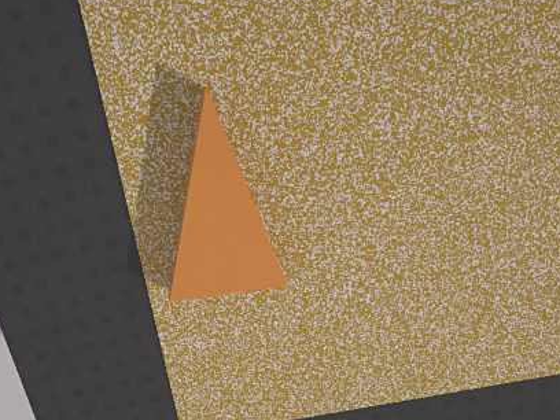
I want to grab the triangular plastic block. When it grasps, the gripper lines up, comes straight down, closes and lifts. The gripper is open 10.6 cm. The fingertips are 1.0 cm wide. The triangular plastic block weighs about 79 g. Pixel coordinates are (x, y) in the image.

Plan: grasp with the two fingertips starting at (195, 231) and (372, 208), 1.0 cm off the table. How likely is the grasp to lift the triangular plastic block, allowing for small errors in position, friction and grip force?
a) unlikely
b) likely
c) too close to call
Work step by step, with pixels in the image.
Way in: a finger hits the triangular plastic block at (196, 243).
Answer: a
